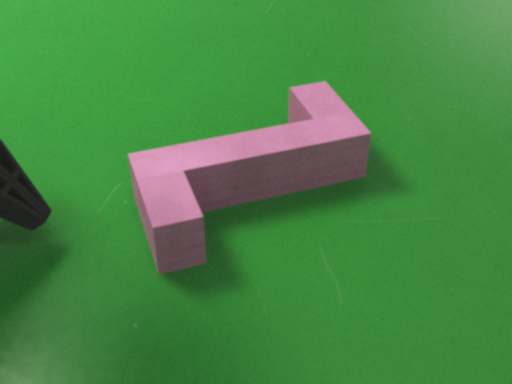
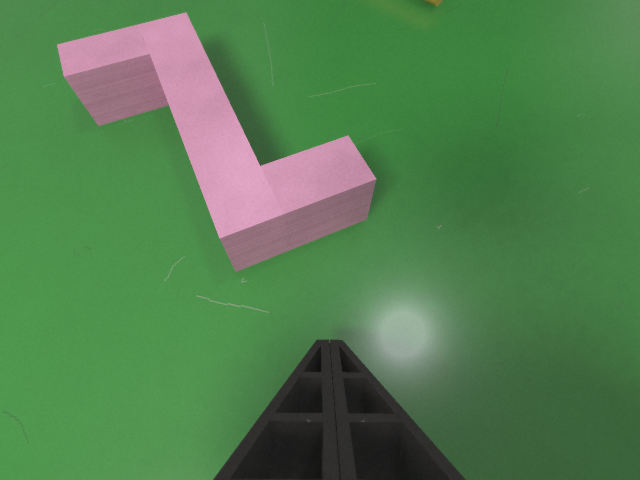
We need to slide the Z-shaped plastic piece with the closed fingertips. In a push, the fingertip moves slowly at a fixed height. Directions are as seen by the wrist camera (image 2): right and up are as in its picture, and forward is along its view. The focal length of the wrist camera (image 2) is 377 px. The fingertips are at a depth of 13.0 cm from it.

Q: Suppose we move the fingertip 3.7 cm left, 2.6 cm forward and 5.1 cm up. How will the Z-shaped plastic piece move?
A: It slides along with almost no turn.
